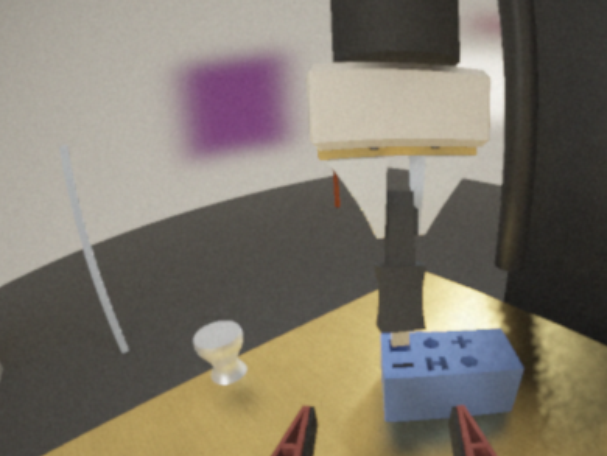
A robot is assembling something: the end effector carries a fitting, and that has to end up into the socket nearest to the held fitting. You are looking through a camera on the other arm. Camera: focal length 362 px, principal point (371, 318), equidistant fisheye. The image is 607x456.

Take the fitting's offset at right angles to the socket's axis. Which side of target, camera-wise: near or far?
Far.
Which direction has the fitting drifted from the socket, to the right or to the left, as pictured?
It has drifted to the left.
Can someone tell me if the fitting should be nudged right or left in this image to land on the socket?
It should be nudged right.
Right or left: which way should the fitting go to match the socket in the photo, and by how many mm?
Right, 2 mm
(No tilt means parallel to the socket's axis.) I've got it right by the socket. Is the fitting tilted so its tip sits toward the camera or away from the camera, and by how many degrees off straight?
Tip toward the camera, 15°
